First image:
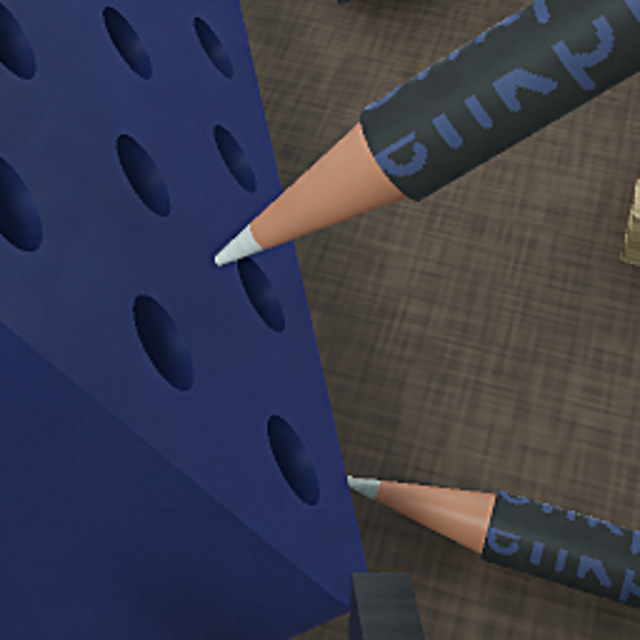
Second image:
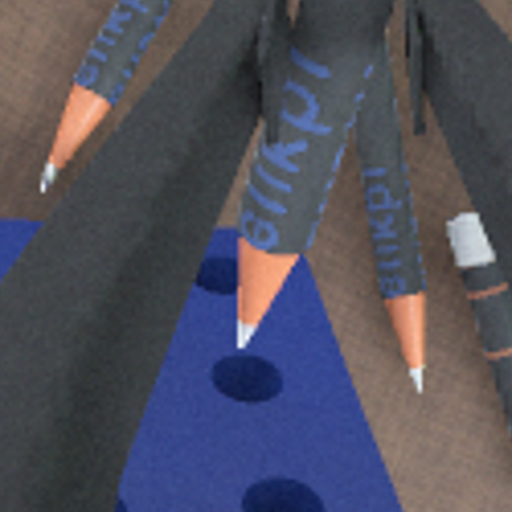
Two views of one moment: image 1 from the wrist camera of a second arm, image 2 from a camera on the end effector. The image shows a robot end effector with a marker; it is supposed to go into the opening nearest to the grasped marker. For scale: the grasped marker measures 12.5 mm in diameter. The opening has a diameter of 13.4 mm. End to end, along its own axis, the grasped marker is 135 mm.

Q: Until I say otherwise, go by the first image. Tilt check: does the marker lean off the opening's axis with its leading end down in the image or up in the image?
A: down

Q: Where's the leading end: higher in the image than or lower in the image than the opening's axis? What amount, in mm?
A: 5.7 mm higher

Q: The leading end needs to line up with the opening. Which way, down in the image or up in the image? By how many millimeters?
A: 5.7 mm down

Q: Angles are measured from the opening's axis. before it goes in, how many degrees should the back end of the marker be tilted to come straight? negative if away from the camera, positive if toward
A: -8°

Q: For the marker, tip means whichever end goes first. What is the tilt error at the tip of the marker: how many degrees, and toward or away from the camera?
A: 8° away from the camera
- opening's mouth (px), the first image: (163, 342)
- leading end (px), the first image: (217, 261)
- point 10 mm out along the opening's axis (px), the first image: (230, 306)
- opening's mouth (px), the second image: (247, 377)
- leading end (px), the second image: (240, 345)
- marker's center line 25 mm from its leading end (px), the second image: (272, 236)
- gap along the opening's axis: 11.7 mm
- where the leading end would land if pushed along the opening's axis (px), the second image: (234, 396)
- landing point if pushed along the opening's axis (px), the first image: (140, 303)

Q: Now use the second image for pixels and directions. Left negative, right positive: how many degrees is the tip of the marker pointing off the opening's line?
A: -6°
